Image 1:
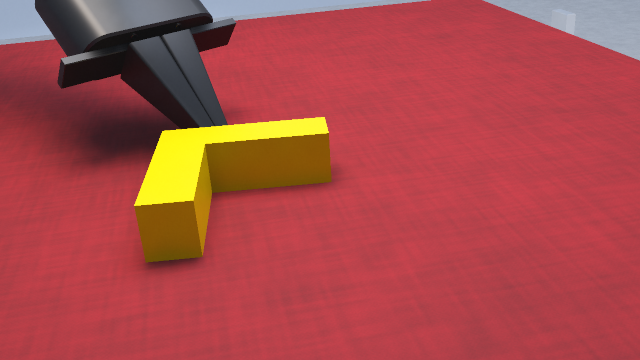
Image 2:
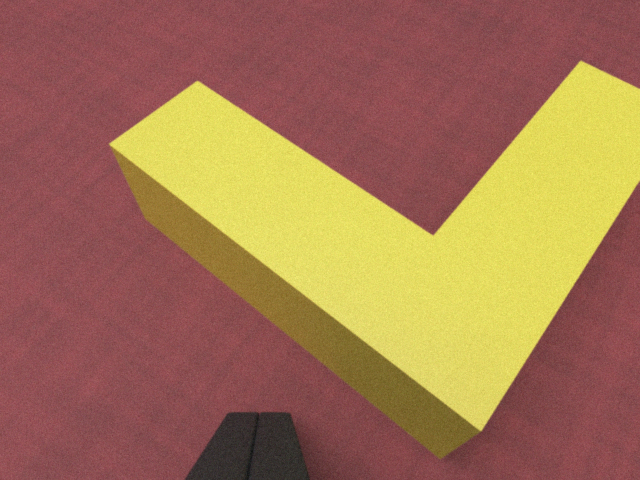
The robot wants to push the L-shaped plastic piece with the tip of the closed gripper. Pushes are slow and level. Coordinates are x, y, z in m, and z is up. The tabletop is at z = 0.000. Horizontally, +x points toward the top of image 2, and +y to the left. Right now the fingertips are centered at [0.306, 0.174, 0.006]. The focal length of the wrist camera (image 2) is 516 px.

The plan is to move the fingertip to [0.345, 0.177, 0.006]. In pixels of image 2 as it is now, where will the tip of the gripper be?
[259, 264]

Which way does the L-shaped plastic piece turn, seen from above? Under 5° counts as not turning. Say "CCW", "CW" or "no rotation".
CW
